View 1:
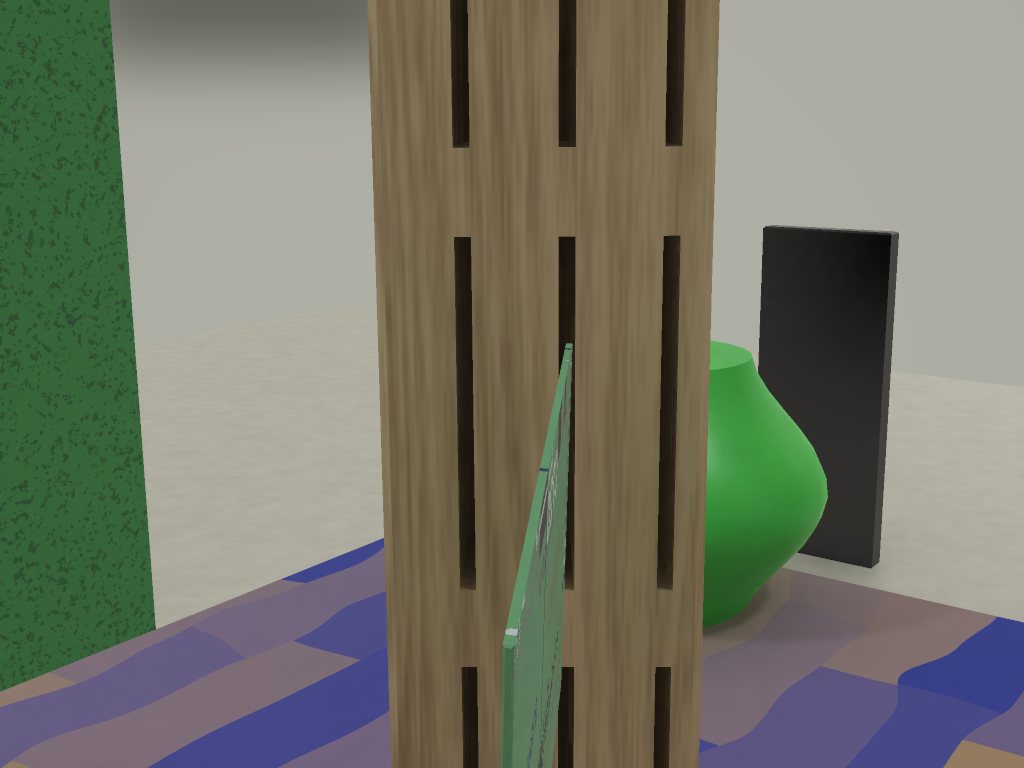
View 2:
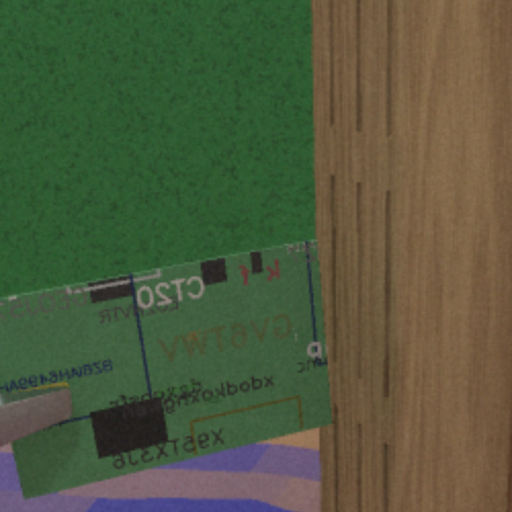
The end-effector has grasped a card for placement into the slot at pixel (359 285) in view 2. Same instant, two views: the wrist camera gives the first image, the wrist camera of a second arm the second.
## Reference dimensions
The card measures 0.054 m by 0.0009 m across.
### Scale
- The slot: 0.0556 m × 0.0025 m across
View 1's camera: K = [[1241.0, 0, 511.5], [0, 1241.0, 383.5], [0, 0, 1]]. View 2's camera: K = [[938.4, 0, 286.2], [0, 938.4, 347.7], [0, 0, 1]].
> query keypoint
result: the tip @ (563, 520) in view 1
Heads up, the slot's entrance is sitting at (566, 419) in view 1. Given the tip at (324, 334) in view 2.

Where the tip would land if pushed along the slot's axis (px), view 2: (358, 329)
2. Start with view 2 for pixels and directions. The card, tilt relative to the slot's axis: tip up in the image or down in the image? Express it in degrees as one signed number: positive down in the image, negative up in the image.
-3
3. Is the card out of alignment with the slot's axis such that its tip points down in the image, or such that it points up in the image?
Up
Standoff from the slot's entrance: 10.2 mm
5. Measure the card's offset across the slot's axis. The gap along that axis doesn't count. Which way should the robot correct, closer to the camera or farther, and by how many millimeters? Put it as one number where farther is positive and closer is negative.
-4.7 mm
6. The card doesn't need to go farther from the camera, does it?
No, it doesn't.
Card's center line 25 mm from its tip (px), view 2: (237, 354)
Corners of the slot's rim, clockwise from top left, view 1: (558, 236), (575, 236), (574, 590), (558, 590)
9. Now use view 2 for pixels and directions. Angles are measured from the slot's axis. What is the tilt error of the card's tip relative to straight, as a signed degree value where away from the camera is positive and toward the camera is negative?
-6°
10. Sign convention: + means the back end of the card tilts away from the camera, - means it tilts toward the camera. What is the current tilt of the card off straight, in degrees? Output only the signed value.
+6
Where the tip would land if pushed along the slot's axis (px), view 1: (562, 499)
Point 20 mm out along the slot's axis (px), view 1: (570, 454)
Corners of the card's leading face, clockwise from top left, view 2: (316, 244), (317, 244), (332, 419), (331, 418)
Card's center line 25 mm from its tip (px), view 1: (552, 598)
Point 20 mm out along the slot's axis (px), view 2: (291, 295)
